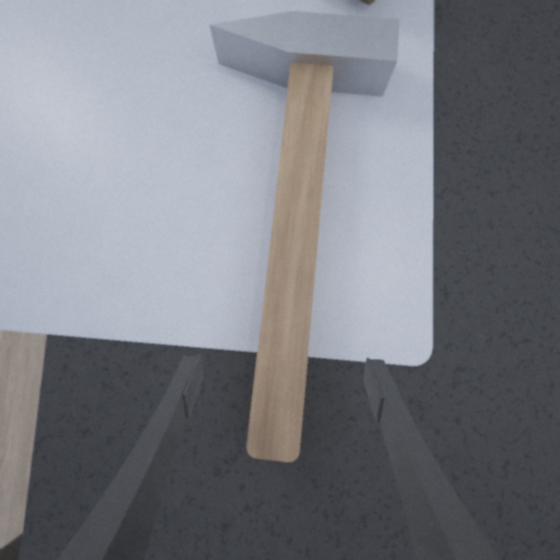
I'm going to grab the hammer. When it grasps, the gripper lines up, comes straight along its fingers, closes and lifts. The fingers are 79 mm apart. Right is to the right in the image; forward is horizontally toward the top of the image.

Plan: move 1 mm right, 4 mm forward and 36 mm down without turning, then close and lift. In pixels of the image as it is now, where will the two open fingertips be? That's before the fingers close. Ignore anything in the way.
[218, 354] and [350, 357]

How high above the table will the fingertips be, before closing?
11 mm

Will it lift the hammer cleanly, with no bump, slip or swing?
No.

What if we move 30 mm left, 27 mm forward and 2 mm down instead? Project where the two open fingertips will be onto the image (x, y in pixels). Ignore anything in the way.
[147, 310] and [301, 313]

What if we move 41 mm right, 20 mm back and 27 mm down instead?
[286, 398] and [429, 400]
